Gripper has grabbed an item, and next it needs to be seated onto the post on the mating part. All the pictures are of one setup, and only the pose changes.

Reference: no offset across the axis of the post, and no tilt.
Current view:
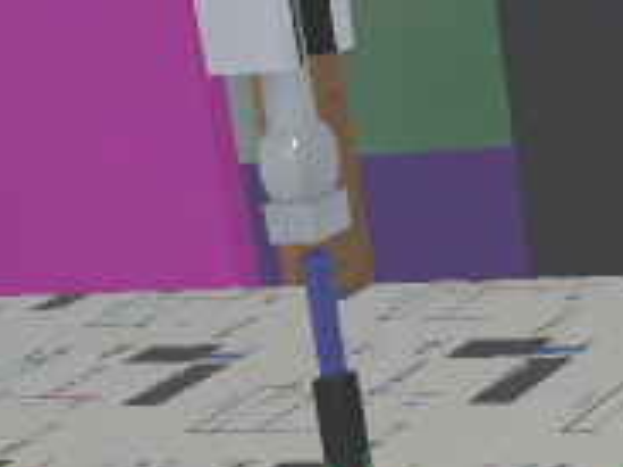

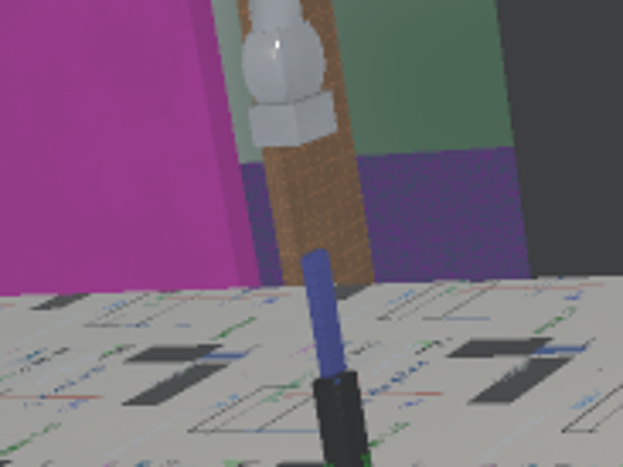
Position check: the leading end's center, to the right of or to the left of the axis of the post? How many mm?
0 mm
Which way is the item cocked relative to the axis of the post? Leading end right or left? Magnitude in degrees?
Left, 0.3°
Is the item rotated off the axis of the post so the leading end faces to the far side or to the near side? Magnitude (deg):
Near side, 0.1°

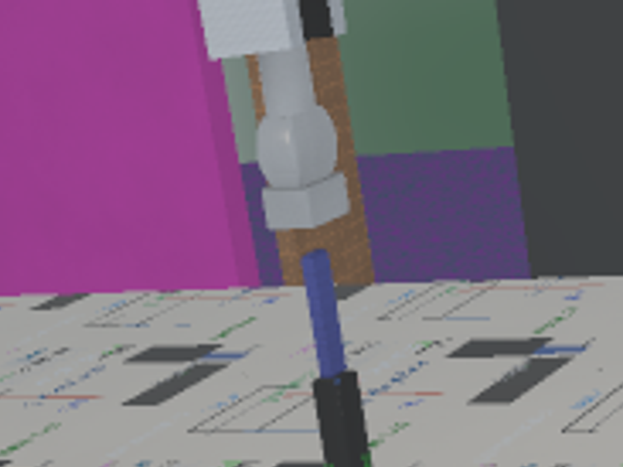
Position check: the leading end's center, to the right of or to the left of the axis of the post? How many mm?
0 mm
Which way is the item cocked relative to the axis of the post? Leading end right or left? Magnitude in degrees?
Left, 0.1°
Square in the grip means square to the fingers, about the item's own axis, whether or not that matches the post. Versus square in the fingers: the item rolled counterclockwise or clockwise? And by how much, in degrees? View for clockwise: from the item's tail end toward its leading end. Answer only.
Clockwise, 9.7°
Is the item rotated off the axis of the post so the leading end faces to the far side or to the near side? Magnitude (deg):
Far side, 0.1°

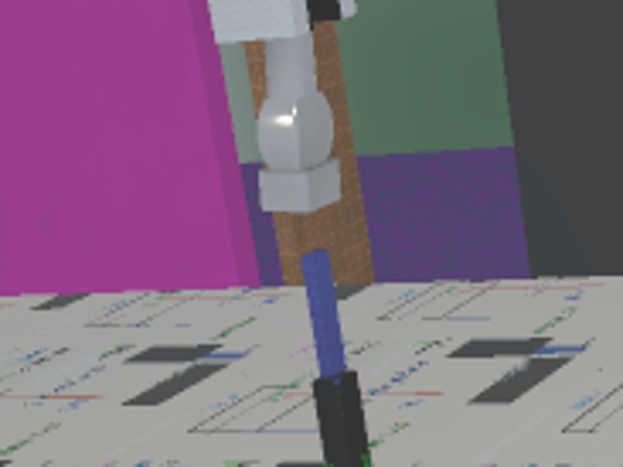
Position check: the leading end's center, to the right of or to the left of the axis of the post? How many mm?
Left, 1 mm
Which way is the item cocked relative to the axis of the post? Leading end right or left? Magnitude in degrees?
Left, 4.7°
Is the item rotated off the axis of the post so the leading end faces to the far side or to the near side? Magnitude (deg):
Far side, 0.7°

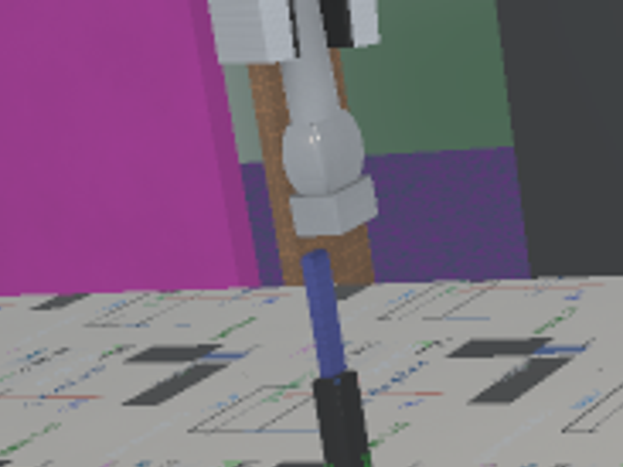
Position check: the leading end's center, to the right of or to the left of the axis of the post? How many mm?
Right, 7 mm
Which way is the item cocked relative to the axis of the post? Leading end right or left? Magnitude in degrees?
Right, 2.3°
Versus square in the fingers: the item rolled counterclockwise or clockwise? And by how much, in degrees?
Counterclockwise, 19.8°
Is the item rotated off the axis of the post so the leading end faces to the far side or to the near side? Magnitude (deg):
Far side, 2.1°

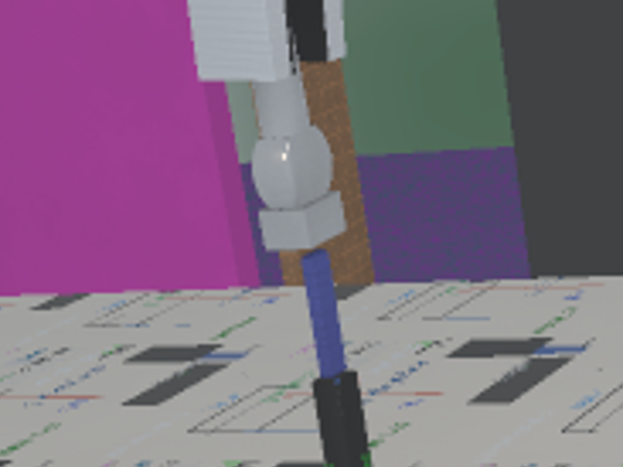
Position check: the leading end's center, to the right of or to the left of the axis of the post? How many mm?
Left, 2 mm
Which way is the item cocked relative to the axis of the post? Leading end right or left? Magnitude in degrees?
Right, 1.1°
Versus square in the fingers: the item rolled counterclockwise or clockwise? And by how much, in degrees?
0.0°
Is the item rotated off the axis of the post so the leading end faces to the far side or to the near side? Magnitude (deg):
Far side, 1.5°

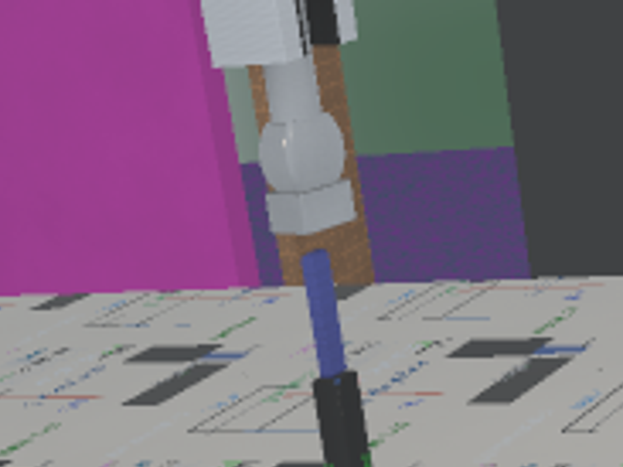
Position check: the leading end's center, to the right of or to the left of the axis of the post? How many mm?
Right, 1 mm
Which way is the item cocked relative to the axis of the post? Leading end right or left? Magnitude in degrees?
Left, 0.3°
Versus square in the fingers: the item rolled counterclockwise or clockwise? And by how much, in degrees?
Clockwise, 13.0°
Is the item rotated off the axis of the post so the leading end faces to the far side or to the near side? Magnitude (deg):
Near side, 0.4°

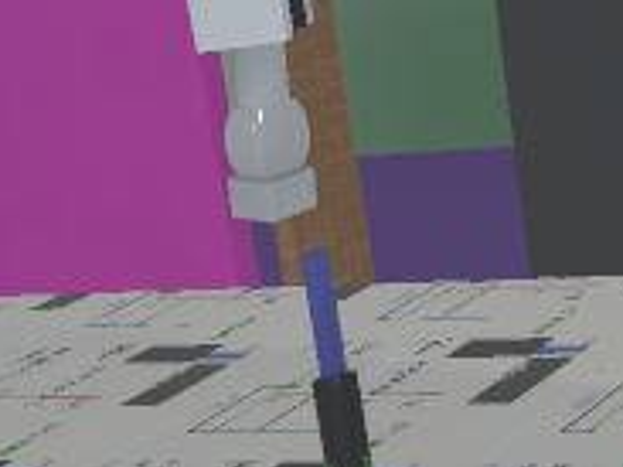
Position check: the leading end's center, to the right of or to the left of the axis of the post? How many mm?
Left, 9 mm
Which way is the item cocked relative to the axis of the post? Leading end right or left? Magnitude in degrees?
Left, 4.1°
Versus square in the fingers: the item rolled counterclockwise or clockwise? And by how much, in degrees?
Clockwise, 29.2°
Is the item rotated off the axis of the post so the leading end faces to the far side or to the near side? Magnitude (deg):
Far side, 4.3°
